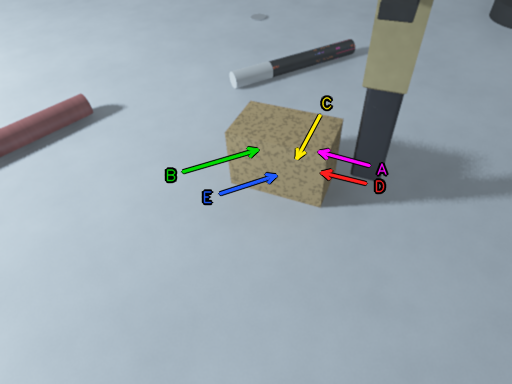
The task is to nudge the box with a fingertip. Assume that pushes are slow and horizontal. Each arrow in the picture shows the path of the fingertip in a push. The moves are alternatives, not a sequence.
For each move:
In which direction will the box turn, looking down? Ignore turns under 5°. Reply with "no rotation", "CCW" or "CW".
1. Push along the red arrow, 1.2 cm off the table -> no rotation
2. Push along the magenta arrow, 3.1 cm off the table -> no rotation
